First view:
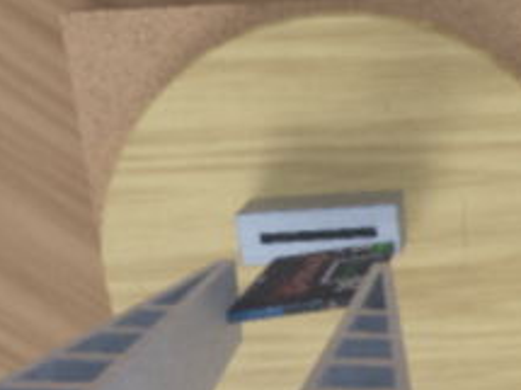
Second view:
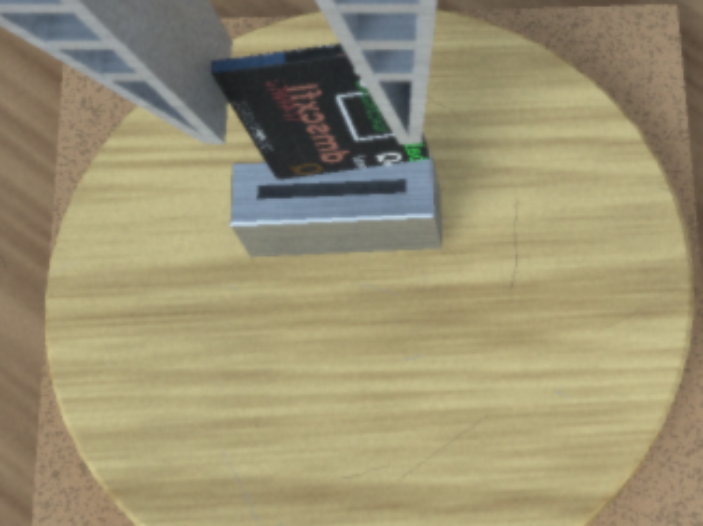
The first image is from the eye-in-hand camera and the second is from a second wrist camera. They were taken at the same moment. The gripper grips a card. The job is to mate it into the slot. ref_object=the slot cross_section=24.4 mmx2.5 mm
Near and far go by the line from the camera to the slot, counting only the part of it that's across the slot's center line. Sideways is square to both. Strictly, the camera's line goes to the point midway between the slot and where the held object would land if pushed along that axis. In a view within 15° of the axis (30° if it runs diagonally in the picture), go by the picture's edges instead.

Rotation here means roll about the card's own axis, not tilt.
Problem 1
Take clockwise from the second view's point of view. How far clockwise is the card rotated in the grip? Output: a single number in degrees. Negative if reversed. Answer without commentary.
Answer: -9
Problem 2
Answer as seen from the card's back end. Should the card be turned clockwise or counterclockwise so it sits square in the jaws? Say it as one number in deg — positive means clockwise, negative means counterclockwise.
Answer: 9
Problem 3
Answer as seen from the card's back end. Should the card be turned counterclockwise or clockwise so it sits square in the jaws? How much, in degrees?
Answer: clockwise, 9°
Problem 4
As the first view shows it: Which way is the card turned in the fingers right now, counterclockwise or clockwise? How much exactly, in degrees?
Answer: counterclockwise, 9°
